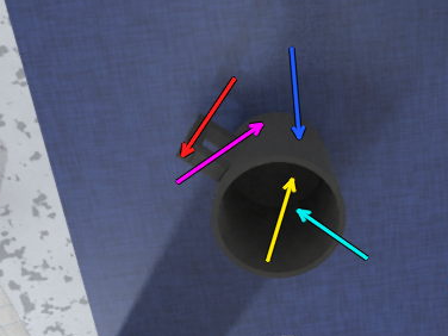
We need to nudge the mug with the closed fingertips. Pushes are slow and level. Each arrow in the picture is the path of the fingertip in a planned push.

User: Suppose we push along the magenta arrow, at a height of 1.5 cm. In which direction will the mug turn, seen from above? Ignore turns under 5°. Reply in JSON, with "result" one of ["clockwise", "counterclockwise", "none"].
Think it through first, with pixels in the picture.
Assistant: The push goes from (178, 181) to (261, 124).
In the picture, it goes mostly right.
The center of mass is at (269, 177). Projected to the push's height, it's at (269, 164).
The push's line passes above the center of mass.
Pushing right, above the center of mass, turns it clockwise.
Answer: {"result": "clockwise"}
